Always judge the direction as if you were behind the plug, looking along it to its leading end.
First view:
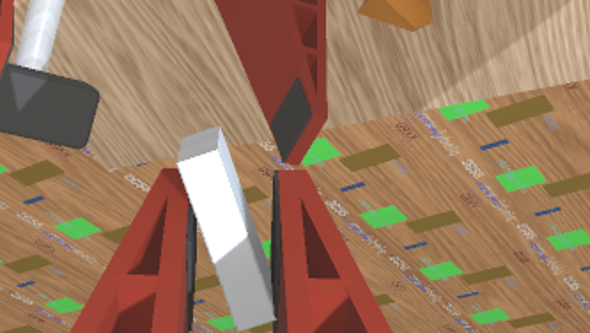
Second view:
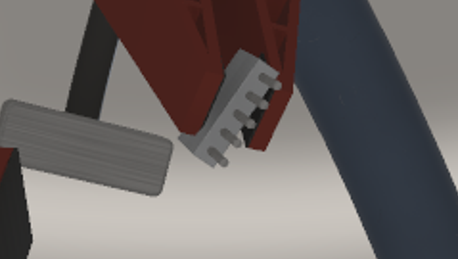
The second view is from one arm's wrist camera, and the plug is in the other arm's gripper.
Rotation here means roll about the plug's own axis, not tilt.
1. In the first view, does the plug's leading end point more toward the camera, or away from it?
away
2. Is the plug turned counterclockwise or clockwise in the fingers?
counterclockwise
